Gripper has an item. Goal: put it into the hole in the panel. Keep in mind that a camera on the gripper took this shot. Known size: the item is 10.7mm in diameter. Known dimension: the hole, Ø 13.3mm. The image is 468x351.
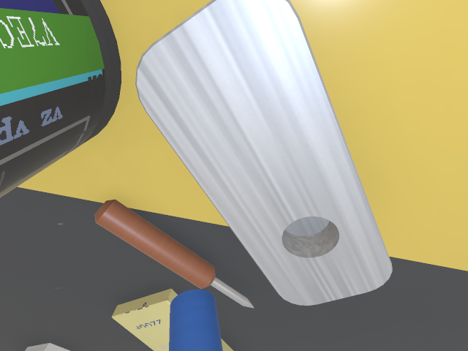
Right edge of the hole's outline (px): (338, 239)
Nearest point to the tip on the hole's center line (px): (319, 273)
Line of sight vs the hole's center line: 45 degrees
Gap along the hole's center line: 9.8 mm
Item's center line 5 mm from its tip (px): (194, 325)
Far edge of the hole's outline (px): (306, 257)
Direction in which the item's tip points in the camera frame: [-0.20, -0.48, 0.86]
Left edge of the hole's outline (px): (281, 237)
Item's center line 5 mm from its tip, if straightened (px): (188, 326)
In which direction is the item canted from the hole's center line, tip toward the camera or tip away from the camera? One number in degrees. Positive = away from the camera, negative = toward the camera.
1
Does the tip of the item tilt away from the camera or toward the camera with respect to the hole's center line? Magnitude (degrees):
1 degree away
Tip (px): (193, 304)
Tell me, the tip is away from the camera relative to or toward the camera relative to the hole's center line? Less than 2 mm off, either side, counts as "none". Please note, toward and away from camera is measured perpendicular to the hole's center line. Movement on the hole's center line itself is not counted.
Away
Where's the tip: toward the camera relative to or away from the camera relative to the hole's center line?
Away
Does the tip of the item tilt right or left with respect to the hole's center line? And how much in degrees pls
16 degrees left
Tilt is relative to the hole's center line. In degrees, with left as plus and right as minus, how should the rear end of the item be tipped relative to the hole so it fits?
+16°
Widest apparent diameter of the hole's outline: 58 px
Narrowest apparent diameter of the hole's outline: 41 px
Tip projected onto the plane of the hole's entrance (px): (201, 270)
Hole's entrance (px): (310, 238)
